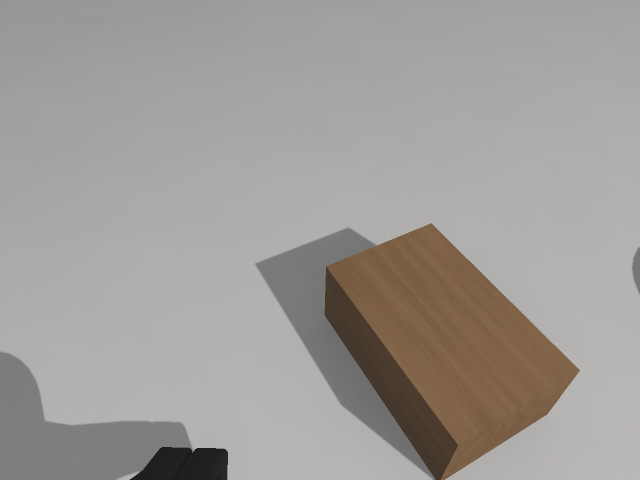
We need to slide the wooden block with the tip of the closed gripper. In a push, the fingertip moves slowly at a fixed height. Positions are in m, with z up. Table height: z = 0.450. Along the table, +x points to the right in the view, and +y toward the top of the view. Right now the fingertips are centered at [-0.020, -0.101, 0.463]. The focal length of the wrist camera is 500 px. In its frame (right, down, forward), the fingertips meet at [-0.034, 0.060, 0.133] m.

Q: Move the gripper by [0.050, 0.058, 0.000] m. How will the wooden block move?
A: It slides, and turns clockwise by about 25° (seen from above).
